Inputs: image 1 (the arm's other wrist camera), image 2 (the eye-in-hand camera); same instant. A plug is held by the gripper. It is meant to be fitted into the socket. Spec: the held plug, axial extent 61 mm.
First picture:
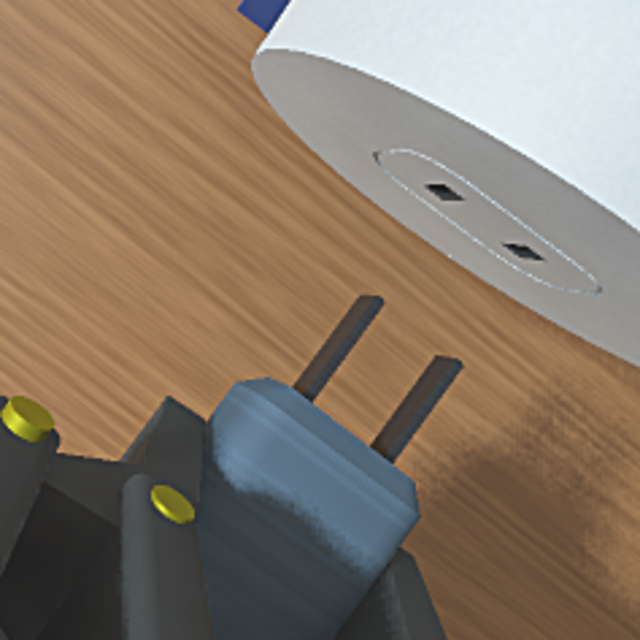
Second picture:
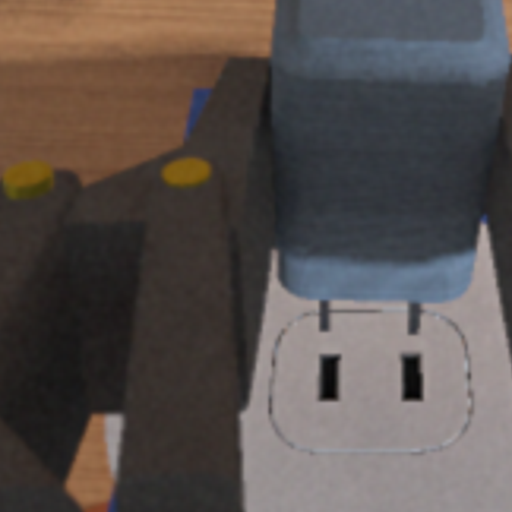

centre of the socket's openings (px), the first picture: [483, 222]
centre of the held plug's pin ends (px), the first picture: [412, 327]
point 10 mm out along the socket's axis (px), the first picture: [437, 290]
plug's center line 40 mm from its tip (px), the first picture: [219, 592]
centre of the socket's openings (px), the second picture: [370, 376]
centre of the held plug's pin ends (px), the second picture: [368, 314]
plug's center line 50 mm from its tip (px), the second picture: [386, 70]
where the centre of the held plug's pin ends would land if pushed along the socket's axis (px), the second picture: [370, 379]
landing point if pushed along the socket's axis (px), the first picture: [485, 222]
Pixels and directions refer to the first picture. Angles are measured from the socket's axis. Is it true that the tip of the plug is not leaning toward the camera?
Yes
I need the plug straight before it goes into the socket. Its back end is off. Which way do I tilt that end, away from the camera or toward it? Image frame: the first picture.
Away from the camera.
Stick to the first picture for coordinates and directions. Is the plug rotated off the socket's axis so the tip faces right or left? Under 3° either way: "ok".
ok
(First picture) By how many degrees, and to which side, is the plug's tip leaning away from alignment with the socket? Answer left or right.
2 degrees, right
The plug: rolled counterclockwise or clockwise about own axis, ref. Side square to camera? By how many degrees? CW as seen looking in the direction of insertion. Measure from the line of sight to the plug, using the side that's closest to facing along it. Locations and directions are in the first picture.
clockwise, 18°
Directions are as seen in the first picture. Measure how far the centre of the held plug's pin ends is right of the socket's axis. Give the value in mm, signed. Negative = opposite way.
0.1
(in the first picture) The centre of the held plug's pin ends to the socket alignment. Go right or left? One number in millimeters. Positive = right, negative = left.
-0.1
